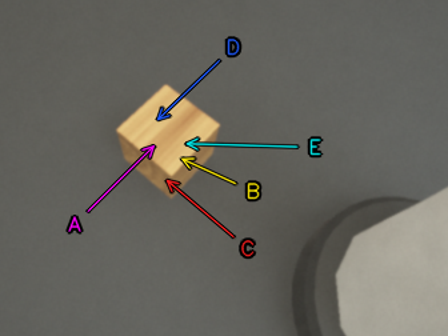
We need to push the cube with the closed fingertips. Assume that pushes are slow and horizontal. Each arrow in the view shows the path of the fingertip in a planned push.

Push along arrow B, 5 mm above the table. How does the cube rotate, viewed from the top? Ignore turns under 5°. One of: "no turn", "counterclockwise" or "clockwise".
no turn
